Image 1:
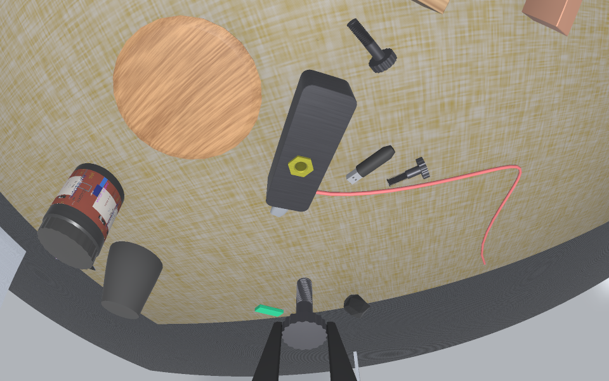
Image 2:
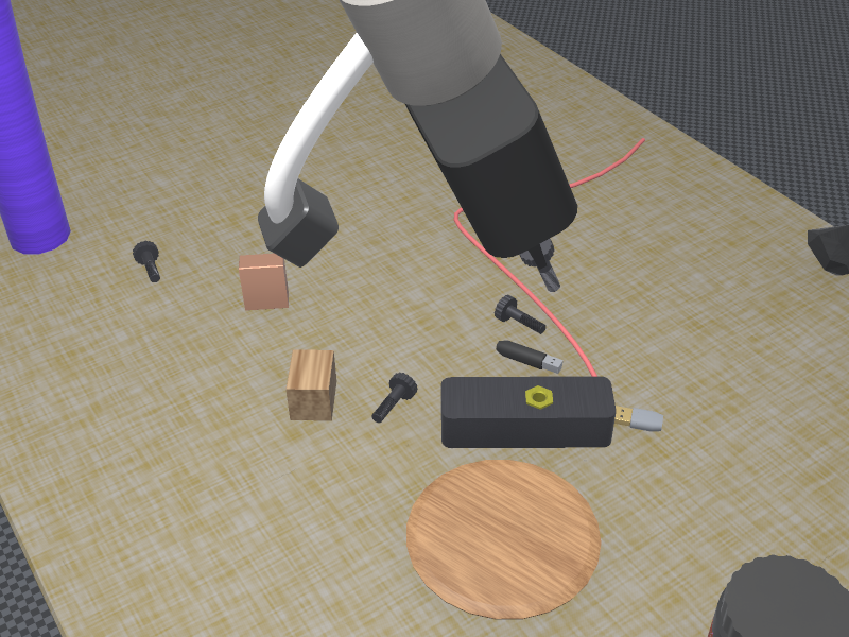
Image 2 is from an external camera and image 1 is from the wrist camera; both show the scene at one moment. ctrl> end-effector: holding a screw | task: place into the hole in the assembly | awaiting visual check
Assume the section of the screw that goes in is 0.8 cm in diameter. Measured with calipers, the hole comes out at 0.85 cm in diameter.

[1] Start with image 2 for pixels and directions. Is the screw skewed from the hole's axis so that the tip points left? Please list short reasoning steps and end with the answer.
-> Tip at x=553, y=287
10 mm back along its center line: x=548, y=276
If it were straight, that would be at x=555, y=273
The difference has a component of 5.9 px left
At about 1.77 px/mm, that's 5.9 / 1.77 = 3.3 mm
Its rear end leans asin(3.3 / 10) = 19° that way, so its tip points right
So: No

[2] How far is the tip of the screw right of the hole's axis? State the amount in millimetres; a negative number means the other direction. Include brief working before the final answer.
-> Tip at x=553, y=287, hole at x=539, y=396
Gap along the axis ≈ 90.4 mm
Pushed straight in, it lands at x=544, y=396
Its miss has a component of 4.8 px right
Scale that way ≈ 1.59 px/mm
Offset = 4.8 / 1.59 = 3.0 mm
So: 3.0

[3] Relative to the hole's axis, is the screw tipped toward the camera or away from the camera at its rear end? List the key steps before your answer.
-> Tip at x=553, y=287
10 mm back along its center line: x=548, y=276
If it were straight, that would be at x=555, y=273
The difference has a component of 2.2 px toward the camera
At about 1.12 px/mm, that's 2.2 / 1.12 = 2.0 mm
Its rear end leans asin(2.0 / 10) = 12° that way, so its tip points away from the camera
So: Toward
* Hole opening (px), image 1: x=300, y=167
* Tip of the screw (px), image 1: x=304, y=283
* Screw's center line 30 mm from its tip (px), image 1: x=304, y=325
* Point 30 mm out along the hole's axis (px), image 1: x=302, y=196
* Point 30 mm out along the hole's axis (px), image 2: x=542, y=362
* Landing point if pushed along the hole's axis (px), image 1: x=299, y=170
